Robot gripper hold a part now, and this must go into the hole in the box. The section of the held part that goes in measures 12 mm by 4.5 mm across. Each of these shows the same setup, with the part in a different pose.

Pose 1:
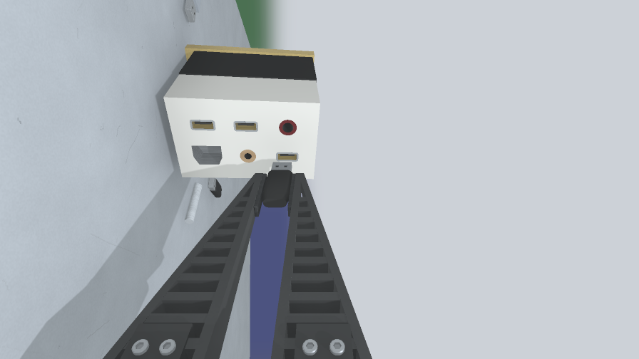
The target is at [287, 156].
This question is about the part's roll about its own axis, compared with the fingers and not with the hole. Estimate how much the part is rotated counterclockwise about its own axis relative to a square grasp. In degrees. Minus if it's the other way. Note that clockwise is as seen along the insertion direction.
0
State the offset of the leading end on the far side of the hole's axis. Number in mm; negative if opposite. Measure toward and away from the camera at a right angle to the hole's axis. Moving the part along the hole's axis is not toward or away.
-0.1
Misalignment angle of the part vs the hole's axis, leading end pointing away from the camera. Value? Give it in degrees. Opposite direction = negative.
7

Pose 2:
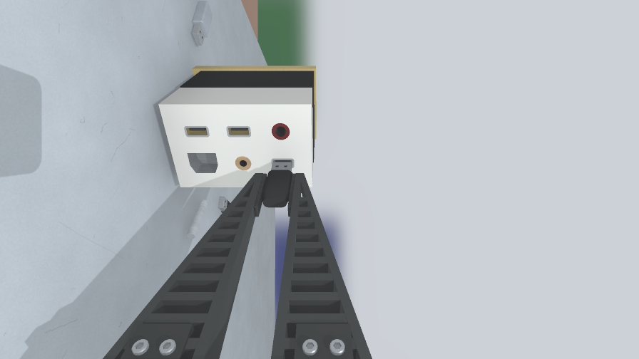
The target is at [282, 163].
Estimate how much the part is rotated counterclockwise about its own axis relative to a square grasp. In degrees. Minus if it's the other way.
0
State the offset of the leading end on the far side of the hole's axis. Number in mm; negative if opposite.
0.0
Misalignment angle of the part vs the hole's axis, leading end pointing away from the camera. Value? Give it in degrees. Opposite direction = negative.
0

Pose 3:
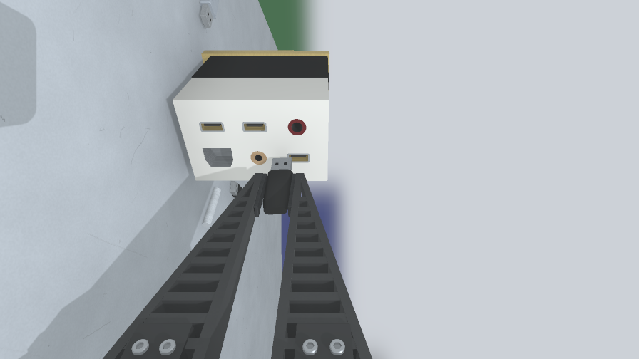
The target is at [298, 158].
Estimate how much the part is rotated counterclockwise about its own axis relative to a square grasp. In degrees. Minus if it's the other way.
4
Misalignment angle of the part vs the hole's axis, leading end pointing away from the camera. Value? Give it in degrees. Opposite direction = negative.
-7

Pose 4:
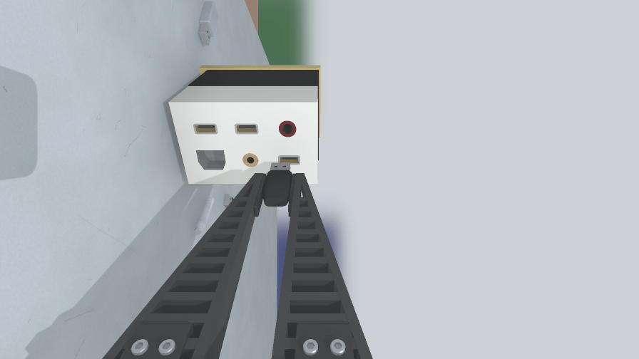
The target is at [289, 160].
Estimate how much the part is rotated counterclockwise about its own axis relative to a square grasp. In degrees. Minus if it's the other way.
0
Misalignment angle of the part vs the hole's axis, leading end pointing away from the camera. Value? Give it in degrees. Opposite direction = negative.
2

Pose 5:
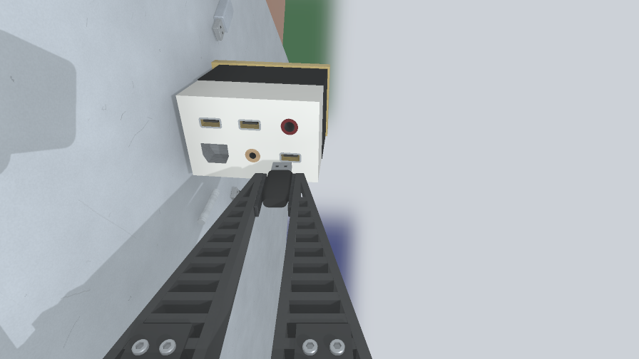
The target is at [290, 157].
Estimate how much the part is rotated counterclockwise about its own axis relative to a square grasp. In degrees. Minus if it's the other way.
0
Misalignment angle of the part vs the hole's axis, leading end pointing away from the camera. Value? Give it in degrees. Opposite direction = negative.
2
